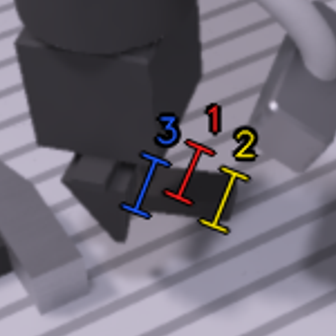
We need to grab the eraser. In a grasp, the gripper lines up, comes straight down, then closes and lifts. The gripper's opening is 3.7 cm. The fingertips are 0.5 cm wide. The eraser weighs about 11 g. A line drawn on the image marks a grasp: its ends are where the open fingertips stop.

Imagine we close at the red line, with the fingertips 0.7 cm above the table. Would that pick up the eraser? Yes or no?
No
